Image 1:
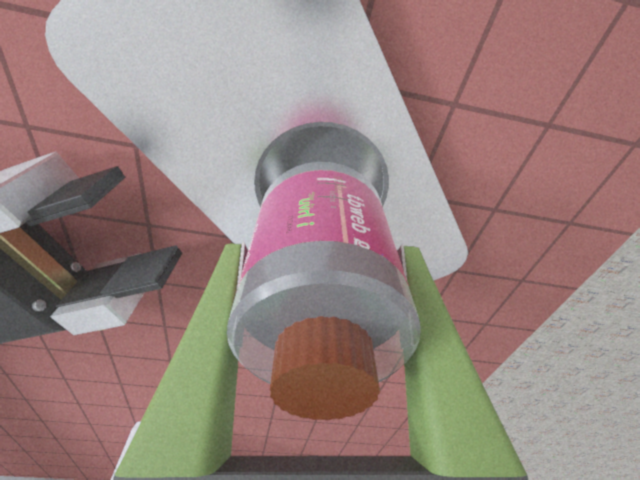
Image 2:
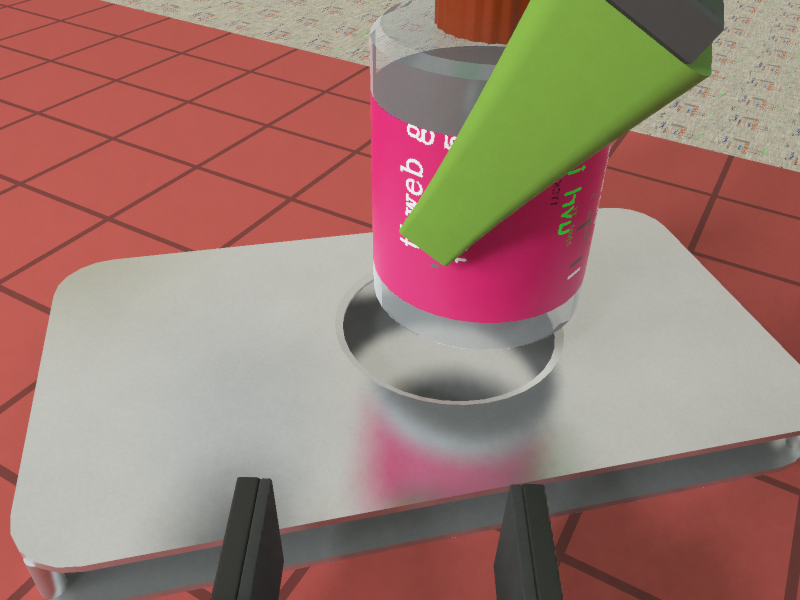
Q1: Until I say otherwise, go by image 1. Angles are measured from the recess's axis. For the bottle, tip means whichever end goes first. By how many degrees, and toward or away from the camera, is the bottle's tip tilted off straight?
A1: 2 degrees, away from the camera.
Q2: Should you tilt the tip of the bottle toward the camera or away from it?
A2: toward
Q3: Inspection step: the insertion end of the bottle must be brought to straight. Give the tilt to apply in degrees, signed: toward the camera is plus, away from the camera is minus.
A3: 2°
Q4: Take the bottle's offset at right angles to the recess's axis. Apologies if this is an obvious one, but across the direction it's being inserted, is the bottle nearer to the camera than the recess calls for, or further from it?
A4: further
